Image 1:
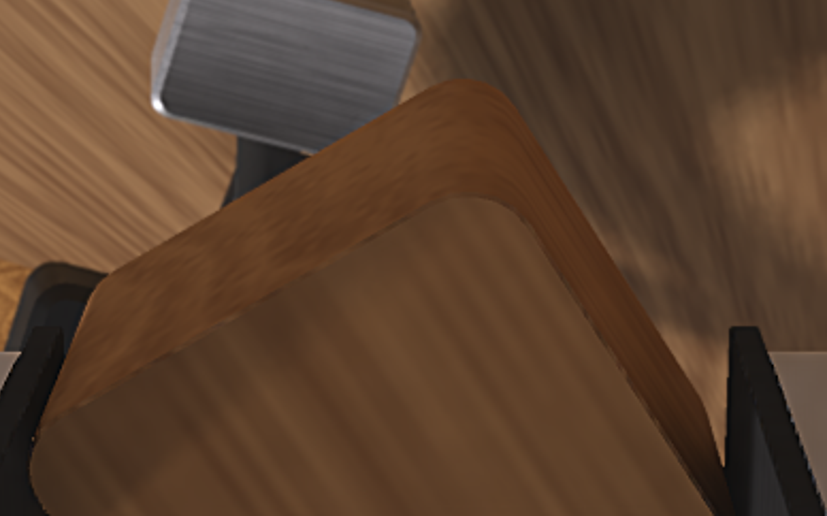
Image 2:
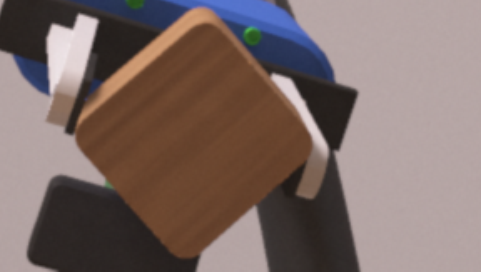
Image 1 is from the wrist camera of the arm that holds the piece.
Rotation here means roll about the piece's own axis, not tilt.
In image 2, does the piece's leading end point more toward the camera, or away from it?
toward
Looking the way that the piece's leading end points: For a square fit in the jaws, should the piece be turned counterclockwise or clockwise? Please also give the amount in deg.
31° clockwise
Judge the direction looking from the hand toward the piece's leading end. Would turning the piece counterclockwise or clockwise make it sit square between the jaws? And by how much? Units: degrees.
31° clockwise
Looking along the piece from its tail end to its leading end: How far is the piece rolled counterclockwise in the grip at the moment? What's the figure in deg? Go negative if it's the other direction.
31
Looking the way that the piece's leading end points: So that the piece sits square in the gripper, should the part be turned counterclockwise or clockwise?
clockwise
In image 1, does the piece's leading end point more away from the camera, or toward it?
away
